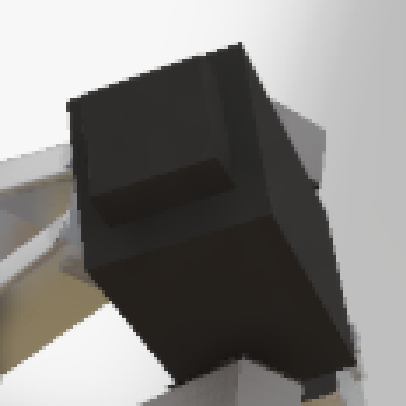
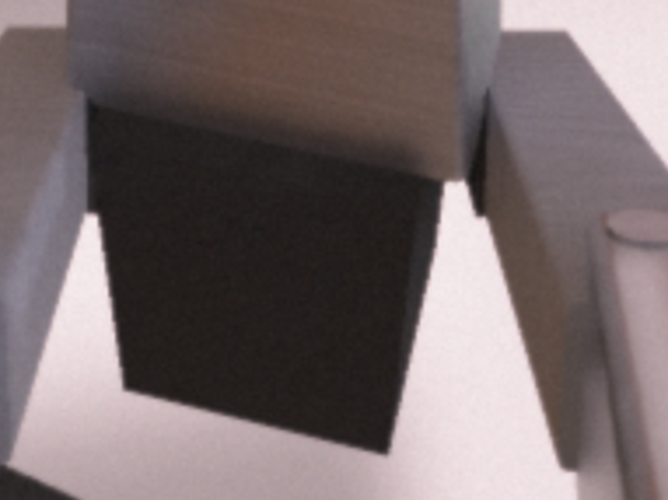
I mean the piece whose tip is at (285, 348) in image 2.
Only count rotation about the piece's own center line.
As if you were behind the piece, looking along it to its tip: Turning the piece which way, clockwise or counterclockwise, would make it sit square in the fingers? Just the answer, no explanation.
counterclockwise
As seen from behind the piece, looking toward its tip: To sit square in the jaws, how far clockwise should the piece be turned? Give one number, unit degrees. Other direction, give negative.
-14.3
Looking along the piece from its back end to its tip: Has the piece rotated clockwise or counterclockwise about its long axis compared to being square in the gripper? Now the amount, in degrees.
clockwise, 14.3°
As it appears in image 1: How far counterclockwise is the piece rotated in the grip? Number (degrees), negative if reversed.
+14.3
